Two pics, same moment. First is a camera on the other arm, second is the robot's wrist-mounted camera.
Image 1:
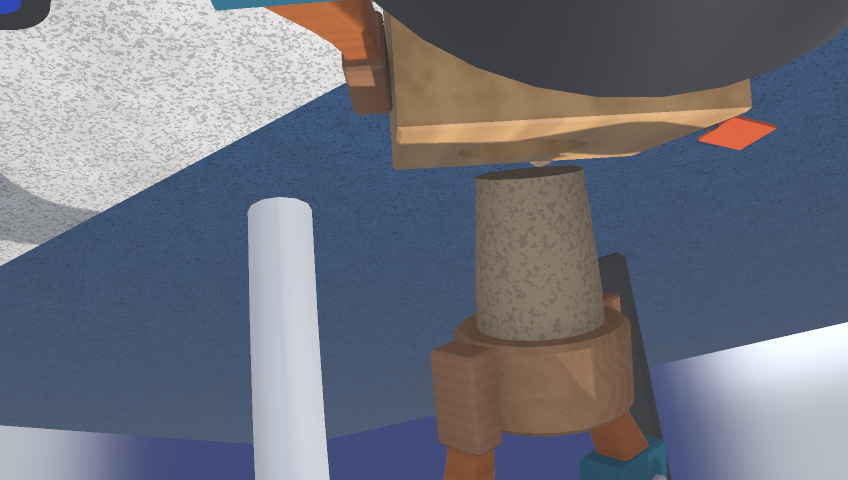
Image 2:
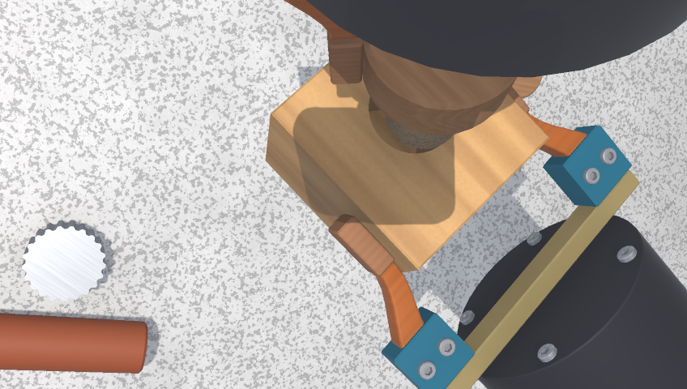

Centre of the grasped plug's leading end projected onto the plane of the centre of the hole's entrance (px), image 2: (418, 118)
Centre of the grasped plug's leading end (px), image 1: (529, 172)
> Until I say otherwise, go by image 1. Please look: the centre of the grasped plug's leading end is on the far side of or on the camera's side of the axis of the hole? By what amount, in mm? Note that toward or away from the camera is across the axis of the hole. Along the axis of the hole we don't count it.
Camera's side, 2 mm
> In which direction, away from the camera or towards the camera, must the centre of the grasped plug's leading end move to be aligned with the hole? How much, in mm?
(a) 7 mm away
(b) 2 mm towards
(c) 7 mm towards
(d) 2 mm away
d
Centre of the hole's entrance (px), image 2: (413, 109)
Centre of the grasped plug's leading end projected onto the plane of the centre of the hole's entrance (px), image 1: (527, 147)
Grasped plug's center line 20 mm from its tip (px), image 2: (432, 78)
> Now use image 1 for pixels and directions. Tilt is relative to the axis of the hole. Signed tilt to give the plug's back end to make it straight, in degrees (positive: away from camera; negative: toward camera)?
-11°
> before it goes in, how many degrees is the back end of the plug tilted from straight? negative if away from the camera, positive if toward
-11°
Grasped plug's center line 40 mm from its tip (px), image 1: (545, 394)
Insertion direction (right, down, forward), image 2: [-0.14, 0.15, 0.98]
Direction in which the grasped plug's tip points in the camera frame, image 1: [-0.10, -0.98, -0.17]
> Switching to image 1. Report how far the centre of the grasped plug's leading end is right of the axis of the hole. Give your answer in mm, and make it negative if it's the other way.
1
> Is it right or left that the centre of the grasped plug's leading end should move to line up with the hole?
Left
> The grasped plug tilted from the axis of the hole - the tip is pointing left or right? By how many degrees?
Left, 1 degree
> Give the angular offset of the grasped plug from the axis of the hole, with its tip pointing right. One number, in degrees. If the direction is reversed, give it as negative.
-1
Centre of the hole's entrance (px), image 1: (521, 149)
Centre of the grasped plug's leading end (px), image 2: (422, 113)
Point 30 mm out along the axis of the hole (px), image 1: (532, 322)
